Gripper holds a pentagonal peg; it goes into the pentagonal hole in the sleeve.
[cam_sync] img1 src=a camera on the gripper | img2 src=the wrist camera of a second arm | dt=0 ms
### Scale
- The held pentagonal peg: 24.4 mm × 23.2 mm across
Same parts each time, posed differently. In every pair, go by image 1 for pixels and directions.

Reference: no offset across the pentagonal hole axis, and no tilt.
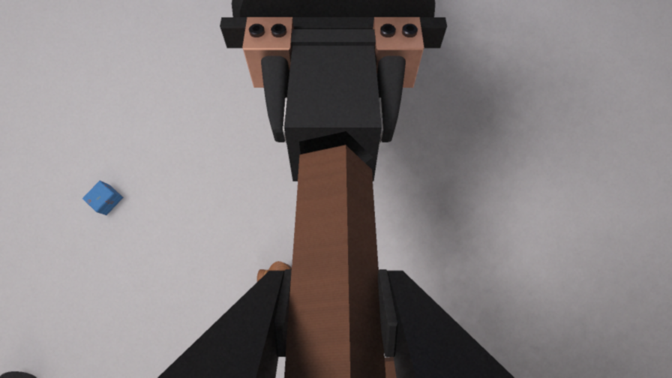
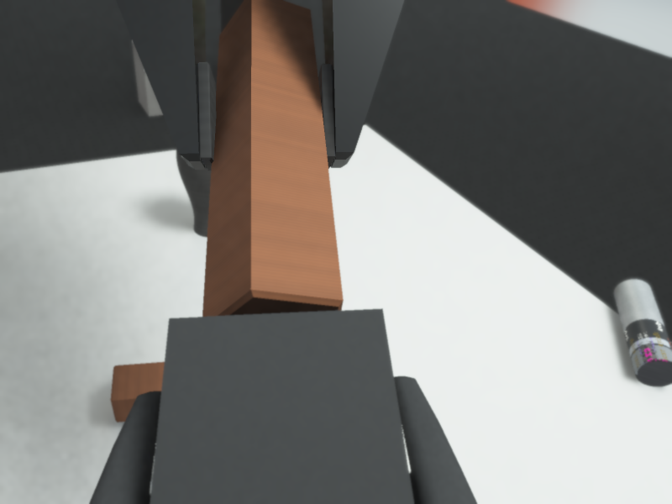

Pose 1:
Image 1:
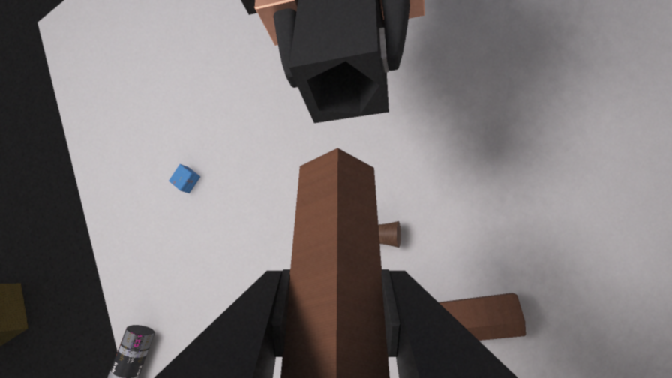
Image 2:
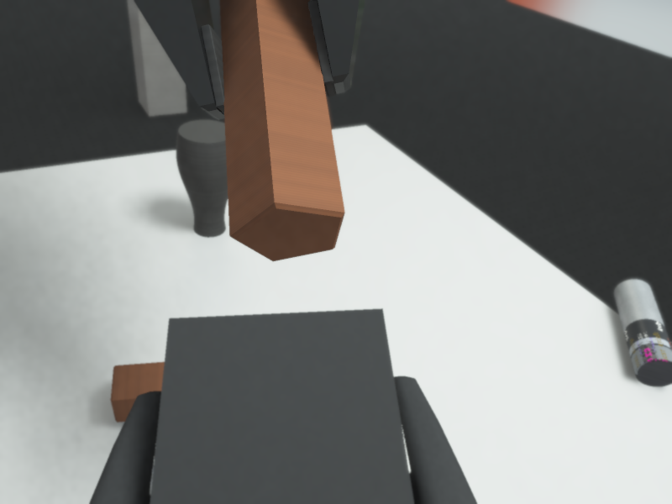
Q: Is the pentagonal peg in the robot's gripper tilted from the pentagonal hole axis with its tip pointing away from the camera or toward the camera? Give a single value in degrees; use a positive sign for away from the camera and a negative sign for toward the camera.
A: 7
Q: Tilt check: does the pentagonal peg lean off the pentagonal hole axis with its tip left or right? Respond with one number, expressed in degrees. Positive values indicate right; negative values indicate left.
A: -1
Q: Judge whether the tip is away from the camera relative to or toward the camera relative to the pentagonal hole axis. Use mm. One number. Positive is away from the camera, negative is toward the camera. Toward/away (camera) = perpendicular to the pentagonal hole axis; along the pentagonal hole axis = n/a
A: 8.7
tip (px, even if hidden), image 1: (336, 173)
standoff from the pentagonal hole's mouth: 29.3 mm

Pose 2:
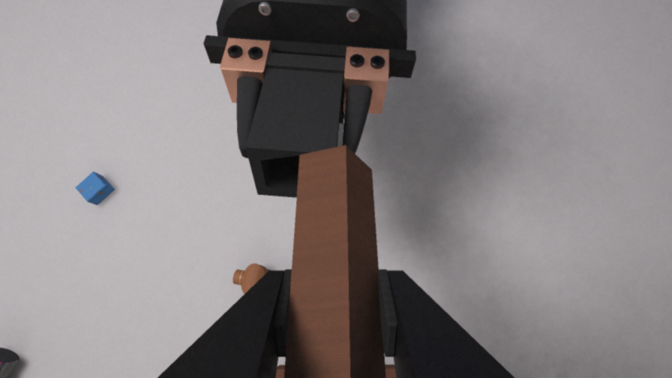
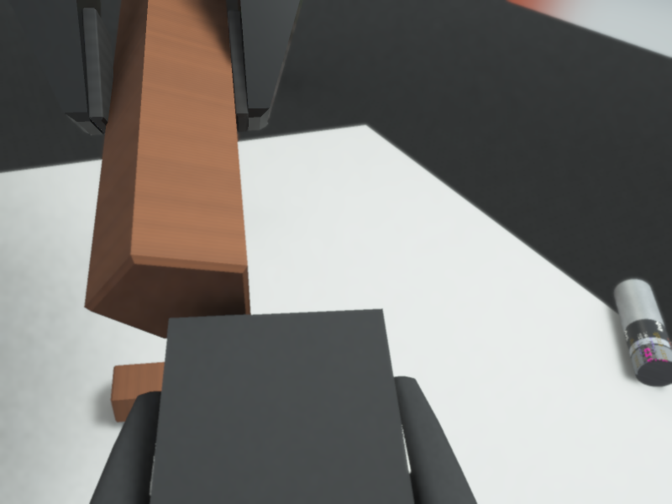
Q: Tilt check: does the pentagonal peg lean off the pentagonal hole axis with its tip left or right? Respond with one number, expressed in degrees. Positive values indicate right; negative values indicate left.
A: -4
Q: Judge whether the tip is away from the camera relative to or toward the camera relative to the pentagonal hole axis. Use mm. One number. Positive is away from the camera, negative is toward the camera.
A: -13.1
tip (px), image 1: (333, 167)
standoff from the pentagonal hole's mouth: 3.6 mm

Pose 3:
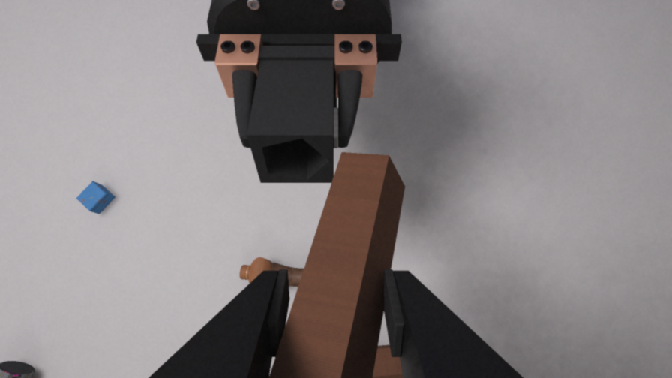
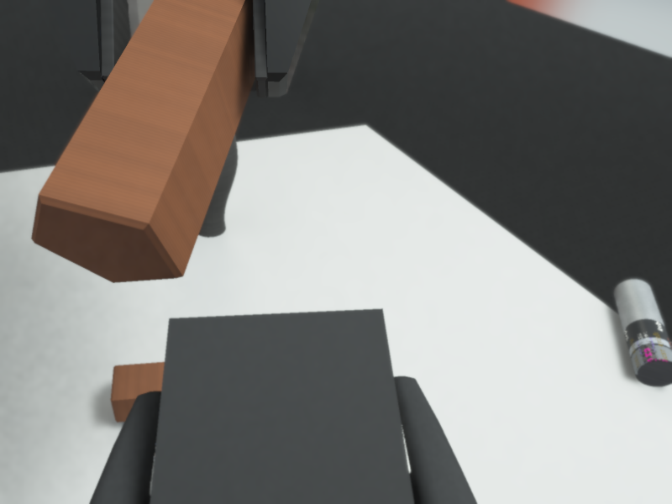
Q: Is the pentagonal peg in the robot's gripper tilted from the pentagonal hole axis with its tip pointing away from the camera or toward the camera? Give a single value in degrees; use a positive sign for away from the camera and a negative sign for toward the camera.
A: 3
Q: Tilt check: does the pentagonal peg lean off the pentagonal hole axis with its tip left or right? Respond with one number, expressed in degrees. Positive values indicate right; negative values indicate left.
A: 14
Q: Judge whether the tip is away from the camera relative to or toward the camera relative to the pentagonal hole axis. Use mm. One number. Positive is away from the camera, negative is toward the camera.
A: -11.6
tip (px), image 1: (368, 173)
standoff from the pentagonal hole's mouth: 14.0 mm
